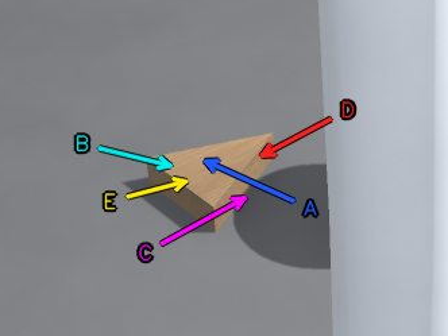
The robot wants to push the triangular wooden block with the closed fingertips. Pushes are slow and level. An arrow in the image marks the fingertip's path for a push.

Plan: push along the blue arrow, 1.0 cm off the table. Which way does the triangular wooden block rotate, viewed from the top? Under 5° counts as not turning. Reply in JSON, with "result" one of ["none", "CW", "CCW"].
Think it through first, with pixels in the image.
The push goes from (293, 200) to (205, 161).
In the image, it goes mostly left.
The center of mass is at (212, 177).
The push's line passes above the center of mass.
Pushing left, above the center of mass, turns it counterclockwise.
Answer: {"result": "CCW"}
